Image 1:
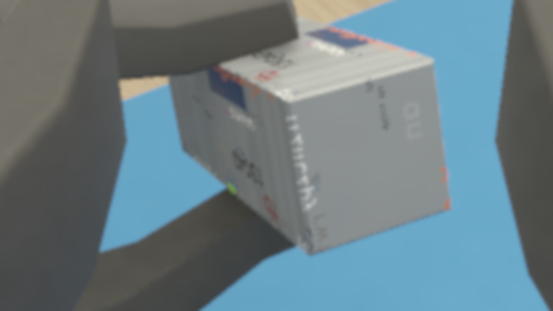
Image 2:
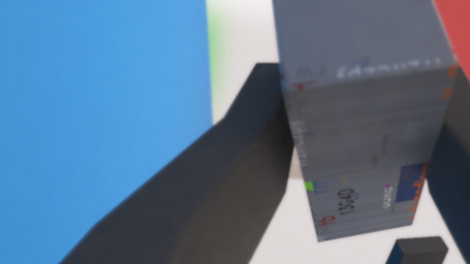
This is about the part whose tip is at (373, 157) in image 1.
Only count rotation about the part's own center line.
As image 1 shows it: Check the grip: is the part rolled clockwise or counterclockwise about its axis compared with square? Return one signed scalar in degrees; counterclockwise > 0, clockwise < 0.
-11
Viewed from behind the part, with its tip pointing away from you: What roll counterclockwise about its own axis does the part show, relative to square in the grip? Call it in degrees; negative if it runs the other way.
11
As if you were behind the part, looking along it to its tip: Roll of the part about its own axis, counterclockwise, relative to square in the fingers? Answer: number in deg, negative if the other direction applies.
11
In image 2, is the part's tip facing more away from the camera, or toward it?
away
